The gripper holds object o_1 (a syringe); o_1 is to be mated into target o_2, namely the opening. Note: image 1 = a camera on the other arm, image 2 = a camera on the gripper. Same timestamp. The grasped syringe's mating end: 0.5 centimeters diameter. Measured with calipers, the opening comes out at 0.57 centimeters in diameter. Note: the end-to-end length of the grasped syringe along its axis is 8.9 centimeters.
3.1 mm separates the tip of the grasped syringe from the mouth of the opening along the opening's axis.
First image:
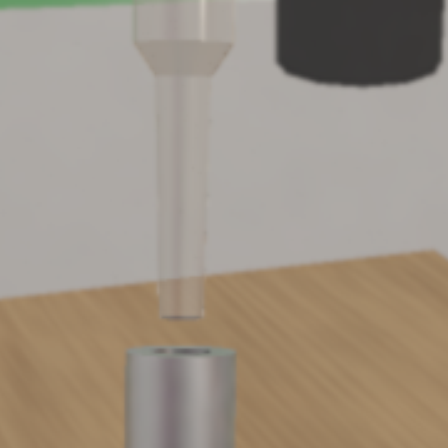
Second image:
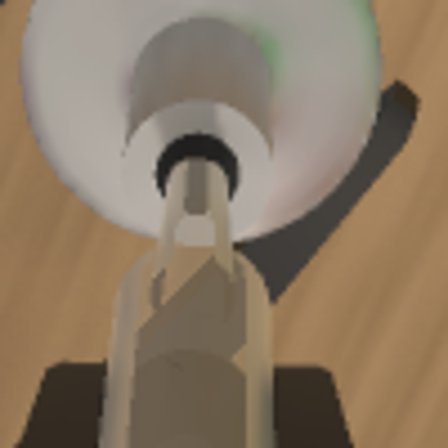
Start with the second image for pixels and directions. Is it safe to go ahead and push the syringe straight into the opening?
Yes. It's lined up and straight, so push it straight in.

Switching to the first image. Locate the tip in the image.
(181, 317)

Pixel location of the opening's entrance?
(180, 351)

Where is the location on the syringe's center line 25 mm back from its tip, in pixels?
(183, 40)

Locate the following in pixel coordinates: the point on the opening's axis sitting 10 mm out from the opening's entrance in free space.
(181, 241)

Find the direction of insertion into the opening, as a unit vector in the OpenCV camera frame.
[-0.01, 1.00, 0.08]

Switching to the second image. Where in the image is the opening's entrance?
(197, 174)

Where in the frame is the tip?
(197, 187)

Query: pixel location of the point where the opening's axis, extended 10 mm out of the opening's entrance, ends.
(196, 219)

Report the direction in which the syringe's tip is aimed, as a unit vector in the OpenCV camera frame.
[-0.02, -0.17, 0.99]

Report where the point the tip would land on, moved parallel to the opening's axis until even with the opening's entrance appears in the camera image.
(197, 174)

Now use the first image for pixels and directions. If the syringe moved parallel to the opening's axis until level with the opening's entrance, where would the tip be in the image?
(180, 351)
